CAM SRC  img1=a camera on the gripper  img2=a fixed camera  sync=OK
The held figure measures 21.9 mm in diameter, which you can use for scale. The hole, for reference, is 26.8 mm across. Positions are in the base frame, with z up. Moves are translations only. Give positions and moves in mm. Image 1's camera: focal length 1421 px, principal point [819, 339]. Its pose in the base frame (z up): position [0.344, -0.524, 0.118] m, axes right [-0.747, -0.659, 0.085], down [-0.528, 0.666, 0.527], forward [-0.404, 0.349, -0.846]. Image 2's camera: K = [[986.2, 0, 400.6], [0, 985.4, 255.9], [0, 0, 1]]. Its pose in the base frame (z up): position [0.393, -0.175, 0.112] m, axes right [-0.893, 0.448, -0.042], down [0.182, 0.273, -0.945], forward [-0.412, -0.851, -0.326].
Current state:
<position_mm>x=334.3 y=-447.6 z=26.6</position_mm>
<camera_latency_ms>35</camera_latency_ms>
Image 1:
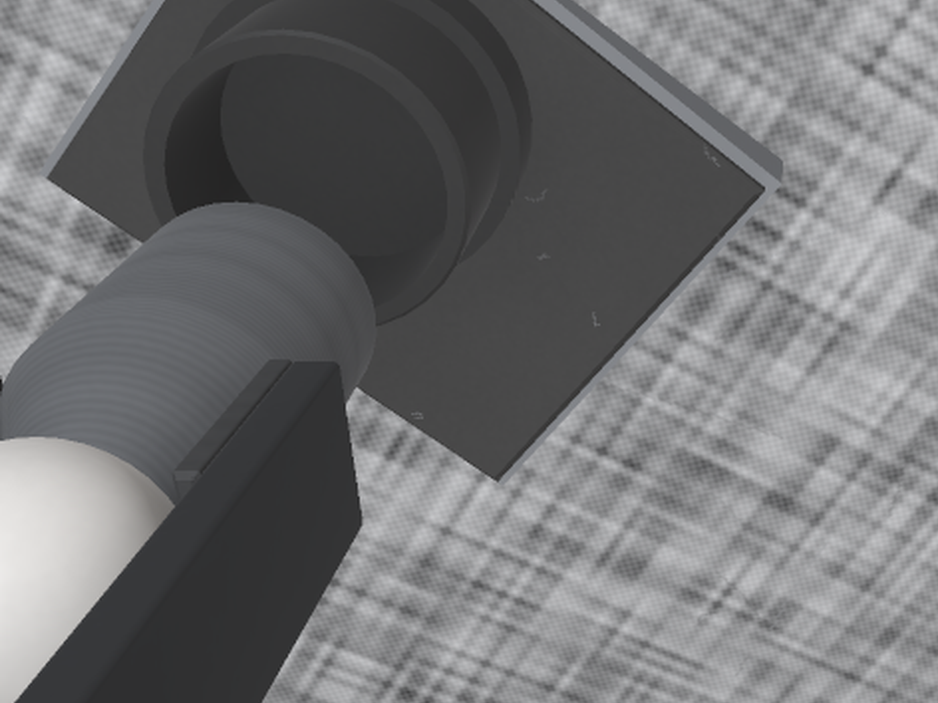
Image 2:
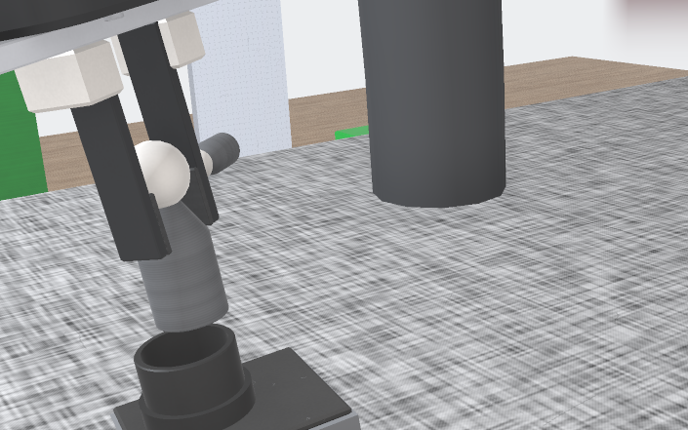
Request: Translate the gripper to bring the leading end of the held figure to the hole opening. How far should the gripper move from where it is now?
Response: x=2.0 y=-7.3 z=-11.5
